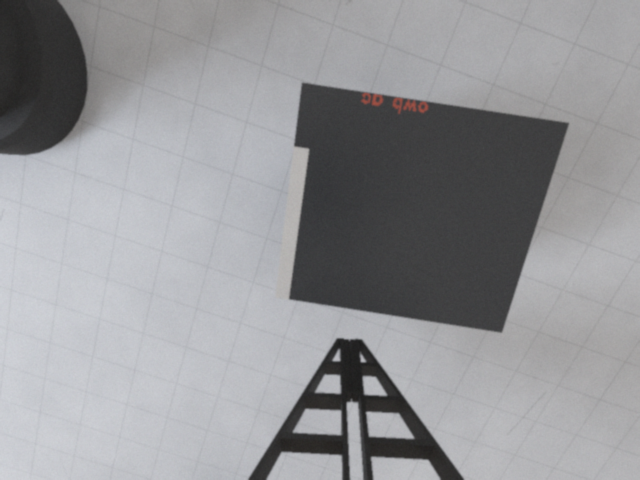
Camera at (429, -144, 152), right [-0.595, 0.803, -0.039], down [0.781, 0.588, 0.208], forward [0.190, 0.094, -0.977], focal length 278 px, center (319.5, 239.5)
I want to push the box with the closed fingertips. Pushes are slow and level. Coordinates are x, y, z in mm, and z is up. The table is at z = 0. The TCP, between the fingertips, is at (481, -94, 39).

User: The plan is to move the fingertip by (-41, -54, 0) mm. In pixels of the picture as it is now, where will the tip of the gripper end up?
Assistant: (306, 195)

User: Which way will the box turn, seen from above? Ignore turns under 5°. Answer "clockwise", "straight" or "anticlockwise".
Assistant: clockwise
